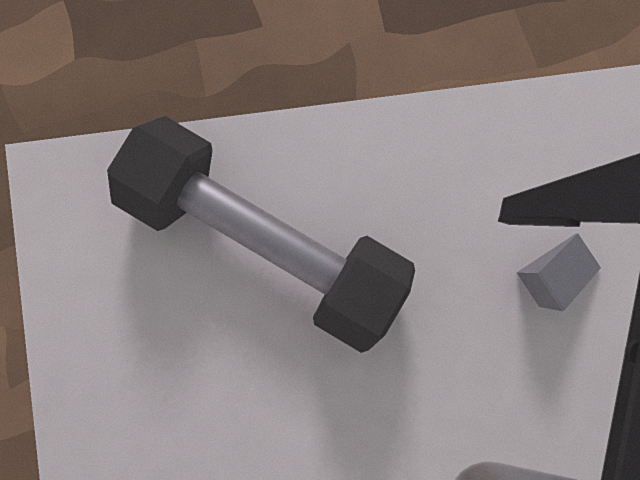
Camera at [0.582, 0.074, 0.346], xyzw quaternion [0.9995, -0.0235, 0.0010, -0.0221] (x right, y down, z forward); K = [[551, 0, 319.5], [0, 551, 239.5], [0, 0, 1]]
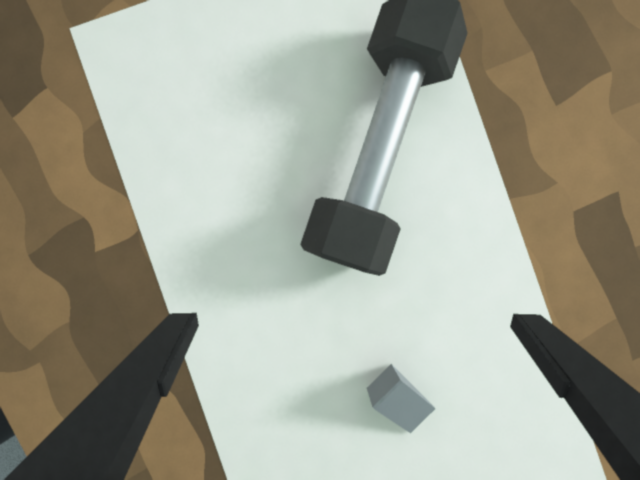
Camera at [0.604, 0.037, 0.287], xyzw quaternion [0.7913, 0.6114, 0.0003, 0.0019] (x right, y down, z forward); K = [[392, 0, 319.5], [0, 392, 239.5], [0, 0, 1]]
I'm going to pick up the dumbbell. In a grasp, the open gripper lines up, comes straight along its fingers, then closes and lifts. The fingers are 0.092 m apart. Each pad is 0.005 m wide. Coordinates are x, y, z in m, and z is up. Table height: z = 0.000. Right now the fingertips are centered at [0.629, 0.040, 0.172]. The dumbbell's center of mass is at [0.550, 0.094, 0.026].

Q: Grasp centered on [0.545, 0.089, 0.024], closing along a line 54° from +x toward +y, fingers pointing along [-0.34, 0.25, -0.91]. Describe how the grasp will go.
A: It's held firmly, and lifts cleanly.
